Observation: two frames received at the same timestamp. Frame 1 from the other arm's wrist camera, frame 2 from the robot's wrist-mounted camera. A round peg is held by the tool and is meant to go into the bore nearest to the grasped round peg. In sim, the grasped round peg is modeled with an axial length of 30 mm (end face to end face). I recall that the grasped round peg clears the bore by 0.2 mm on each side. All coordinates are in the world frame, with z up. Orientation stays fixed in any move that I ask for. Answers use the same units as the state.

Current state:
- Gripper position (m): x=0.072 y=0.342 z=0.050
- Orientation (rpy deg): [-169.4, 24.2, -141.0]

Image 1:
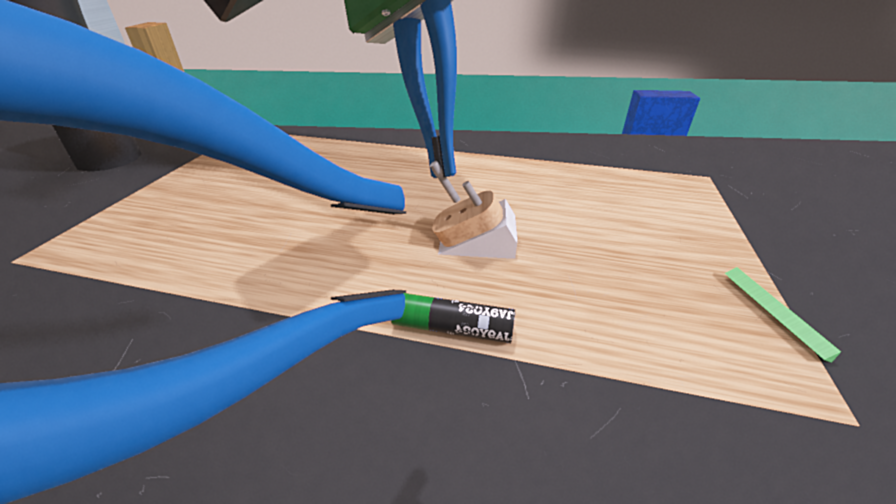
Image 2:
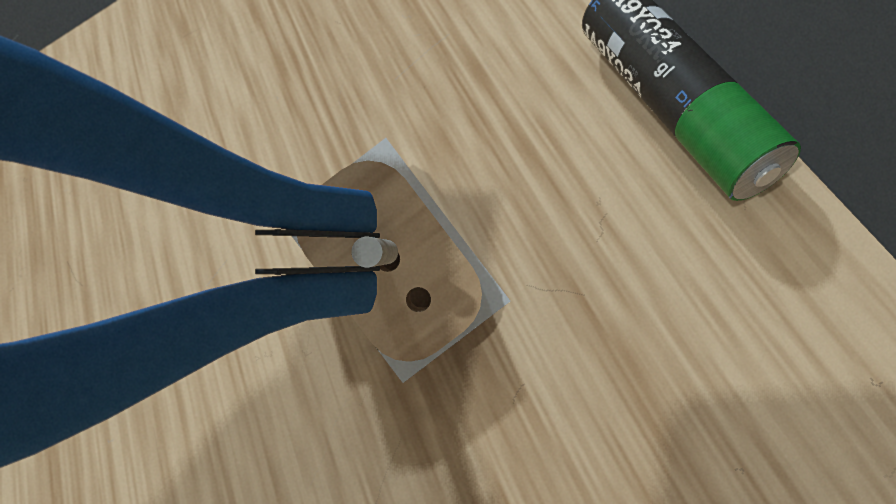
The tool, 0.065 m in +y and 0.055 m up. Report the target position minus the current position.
x=0.000 y=0.065 z=0.055
